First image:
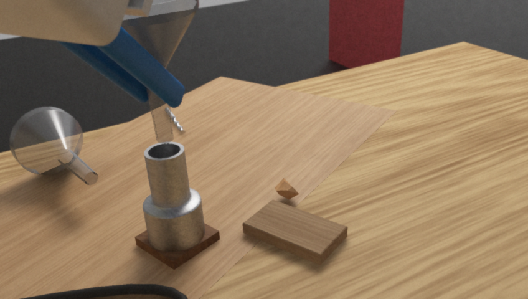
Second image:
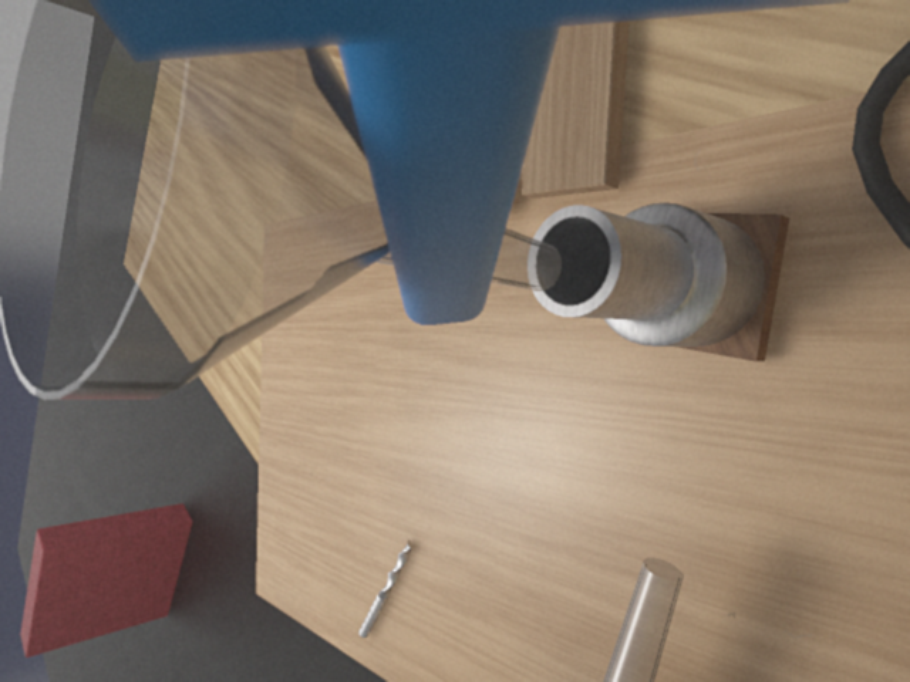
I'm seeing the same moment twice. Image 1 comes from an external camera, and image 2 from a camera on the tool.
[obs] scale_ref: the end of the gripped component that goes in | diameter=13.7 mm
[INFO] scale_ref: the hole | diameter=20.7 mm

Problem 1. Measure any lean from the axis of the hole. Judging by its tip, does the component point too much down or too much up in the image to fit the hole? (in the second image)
down
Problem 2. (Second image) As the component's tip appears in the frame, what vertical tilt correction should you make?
Tip tilted up
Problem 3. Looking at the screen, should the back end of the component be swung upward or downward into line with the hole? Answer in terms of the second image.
downward
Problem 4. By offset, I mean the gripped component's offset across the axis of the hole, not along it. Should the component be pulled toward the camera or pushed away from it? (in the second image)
pulled
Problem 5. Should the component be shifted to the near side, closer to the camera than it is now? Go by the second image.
Yes
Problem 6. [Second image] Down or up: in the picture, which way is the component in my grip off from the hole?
down
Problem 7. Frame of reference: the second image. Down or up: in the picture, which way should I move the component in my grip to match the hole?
up
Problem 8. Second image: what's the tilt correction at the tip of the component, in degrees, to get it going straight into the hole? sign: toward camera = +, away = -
+3°
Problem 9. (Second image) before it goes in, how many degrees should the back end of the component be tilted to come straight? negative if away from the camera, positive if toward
-3°
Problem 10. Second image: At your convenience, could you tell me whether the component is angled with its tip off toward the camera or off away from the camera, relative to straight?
Away
